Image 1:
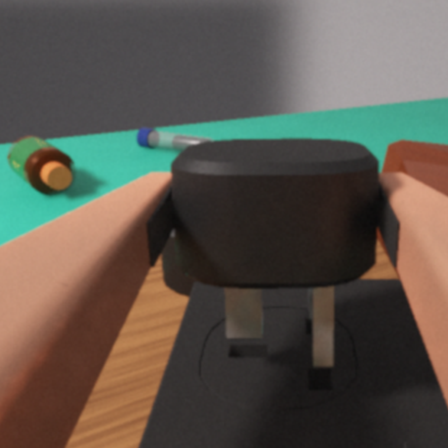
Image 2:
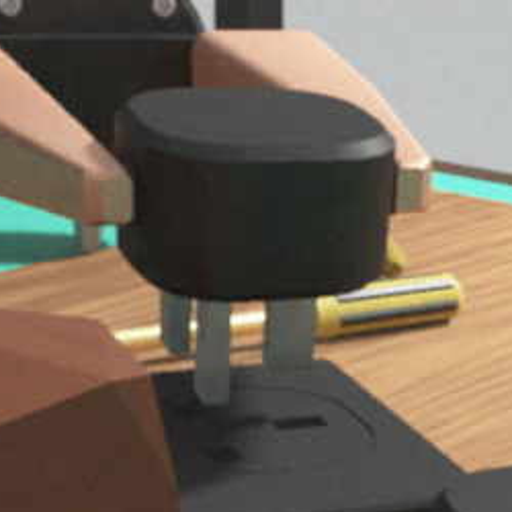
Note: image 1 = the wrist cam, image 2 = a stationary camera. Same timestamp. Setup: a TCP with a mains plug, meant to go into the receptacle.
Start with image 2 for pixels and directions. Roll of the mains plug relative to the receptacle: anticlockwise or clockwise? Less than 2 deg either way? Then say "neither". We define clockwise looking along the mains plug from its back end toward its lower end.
neither

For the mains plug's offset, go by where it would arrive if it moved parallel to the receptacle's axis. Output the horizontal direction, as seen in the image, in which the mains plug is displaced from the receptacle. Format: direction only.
left

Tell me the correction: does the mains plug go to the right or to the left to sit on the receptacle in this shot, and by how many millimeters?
To the right, 2.0 millimeters

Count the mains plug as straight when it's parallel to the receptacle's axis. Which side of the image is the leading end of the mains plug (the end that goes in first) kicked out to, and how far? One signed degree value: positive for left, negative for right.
2°

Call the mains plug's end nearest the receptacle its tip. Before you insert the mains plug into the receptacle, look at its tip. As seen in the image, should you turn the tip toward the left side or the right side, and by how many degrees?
The right side, 2 degrees

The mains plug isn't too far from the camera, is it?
Yes, it is.

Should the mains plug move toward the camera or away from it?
toward

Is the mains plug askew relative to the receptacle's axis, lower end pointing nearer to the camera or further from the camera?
further
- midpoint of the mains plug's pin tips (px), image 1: (277, 336)
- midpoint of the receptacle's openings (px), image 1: (278, 350)
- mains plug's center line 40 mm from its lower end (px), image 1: (276, 163)
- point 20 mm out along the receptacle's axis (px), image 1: (278, 277)
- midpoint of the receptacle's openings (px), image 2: (257, 426)
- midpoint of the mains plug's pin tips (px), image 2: (245, 368)
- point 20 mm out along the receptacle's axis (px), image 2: (257, 312)
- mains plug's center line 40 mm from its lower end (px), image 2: (256, 134)
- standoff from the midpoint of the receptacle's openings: 8.3 mm
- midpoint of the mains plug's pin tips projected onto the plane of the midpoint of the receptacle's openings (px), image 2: (245, 414)
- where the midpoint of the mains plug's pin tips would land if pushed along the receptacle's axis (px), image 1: (278, 366)
